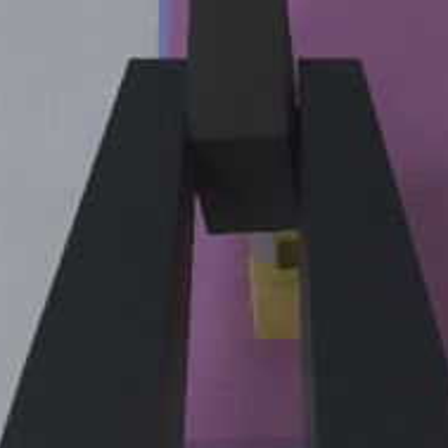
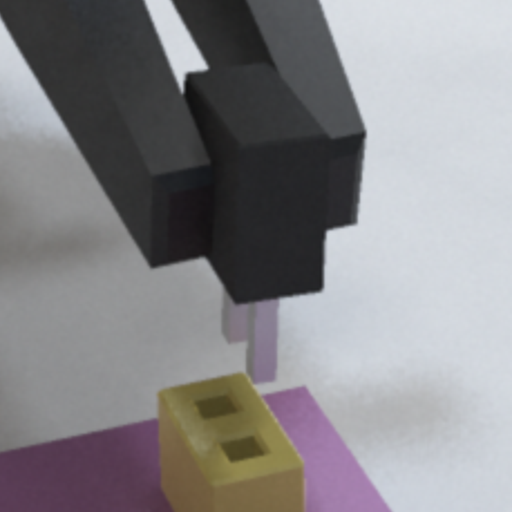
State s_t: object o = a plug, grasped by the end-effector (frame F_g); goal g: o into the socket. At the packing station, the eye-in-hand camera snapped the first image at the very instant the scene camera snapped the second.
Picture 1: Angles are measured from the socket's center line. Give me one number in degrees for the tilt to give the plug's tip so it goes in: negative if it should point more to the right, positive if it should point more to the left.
+3°
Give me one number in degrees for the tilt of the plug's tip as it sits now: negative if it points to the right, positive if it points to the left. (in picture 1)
-3°
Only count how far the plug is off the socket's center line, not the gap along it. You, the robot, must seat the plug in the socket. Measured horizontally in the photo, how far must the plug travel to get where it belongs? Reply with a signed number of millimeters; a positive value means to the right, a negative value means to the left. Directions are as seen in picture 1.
+3.3 mm
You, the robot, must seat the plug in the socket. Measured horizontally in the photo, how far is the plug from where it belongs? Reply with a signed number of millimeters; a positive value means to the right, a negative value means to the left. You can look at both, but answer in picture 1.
-3.3 mm
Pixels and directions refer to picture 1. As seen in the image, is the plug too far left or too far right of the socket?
Too far left
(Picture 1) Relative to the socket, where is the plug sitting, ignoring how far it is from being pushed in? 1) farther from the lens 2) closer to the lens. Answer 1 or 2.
2
